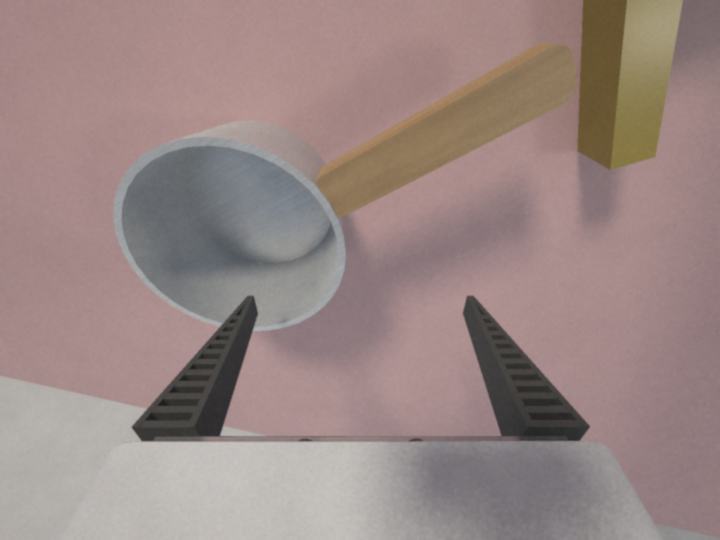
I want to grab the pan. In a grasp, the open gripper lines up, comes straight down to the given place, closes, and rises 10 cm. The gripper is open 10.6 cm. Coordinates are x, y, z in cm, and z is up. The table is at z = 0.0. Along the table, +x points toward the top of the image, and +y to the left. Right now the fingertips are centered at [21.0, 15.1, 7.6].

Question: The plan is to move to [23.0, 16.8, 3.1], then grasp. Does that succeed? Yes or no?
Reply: Yes

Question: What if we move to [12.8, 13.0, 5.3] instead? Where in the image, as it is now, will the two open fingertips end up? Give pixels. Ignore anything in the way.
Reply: [314, 370] and [463, 370]

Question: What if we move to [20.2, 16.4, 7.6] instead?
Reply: [234, 316] and [437, 316]

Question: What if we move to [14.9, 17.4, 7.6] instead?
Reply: [236, 379] and [408, 379]

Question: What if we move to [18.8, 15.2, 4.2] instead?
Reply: [273, 295] and [441, 295]
